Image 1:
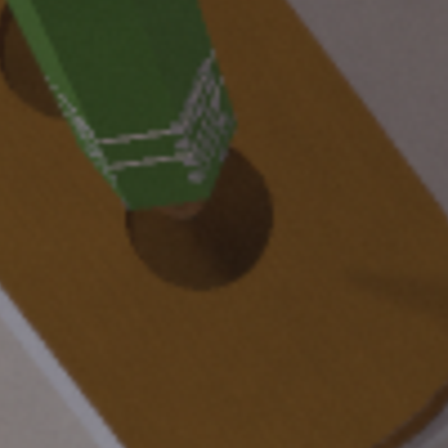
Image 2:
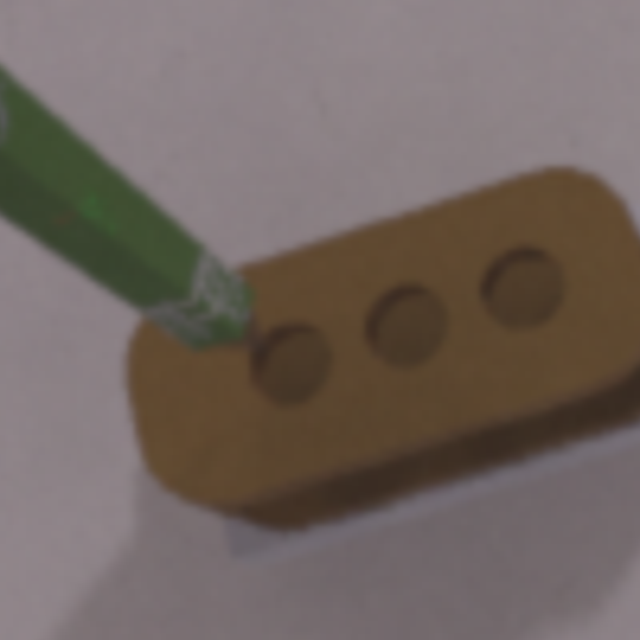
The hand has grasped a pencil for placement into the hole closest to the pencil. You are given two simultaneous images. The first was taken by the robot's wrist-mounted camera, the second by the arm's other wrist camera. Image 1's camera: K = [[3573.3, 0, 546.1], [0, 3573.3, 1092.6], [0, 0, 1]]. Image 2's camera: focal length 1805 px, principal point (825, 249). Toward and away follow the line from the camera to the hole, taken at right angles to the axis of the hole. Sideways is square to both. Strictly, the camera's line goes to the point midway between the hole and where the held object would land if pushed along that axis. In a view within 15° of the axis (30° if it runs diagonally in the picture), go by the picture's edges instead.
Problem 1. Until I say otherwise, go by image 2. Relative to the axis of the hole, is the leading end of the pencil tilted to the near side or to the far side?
far side

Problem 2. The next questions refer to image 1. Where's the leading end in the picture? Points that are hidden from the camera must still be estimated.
(190, 214)

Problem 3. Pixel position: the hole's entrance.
(199, 215)

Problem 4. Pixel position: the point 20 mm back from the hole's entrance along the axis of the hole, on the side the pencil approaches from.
(176, 180)

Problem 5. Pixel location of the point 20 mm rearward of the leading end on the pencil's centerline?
(160, 140)

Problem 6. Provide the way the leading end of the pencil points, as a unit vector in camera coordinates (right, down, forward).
[0.00, 0.00, 1.00]

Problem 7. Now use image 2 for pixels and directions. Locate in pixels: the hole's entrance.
(290, 363)

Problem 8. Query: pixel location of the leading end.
(261, 347)

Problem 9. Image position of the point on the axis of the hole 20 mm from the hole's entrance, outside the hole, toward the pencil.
(224, 323)

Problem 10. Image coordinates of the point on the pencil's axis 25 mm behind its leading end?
(198, 298)

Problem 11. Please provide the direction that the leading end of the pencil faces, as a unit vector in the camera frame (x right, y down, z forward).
[-0.03, 0.27, 0.96]

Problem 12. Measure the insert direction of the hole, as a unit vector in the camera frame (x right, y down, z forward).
[0.10, 0.29, 0.95]

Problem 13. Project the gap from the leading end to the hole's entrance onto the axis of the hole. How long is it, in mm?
7.5 mm

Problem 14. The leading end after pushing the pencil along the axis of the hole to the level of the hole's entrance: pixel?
(284, 361)

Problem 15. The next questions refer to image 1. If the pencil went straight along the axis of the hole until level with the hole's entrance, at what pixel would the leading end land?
(198, 226)

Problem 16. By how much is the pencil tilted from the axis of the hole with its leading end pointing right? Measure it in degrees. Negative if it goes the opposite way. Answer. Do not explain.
1

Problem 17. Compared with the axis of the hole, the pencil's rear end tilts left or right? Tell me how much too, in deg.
1° left
